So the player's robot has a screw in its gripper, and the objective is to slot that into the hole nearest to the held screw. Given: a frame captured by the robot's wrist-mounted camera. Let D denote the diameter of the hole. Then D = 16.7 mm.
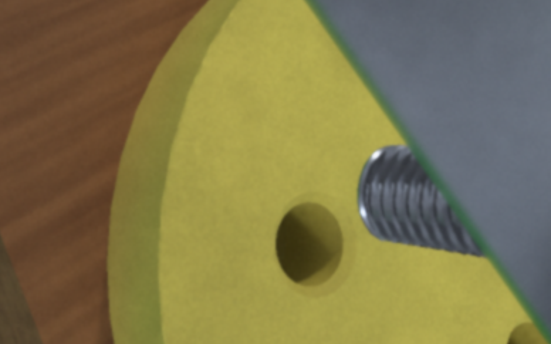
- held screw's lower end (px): (388, 192)
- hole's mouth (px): (316, 244)
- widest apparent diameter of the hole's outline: 85 px
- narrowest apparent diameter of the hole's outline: 68 px
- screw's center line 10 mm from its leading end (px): (437, 197)
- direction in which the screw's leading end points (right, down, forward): [-0.63, 0.02, 0.78]
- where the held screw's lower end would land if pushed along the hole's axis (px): (282, 200)

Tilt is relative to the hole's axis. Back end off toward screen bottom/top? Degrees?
Toward screen bottom, 7°

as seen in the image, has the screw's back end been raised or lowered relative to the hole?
it's been lowered.

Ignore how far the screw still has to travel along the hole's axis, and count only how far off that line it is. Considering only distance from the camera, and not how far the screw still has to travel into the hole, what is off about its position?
It is too close to the camera

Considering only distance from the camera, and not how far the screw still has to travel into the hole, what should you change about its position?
Move it farther from the camera

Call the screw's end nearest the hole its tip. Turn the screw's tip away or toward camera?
away

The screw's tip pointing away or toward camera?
toward
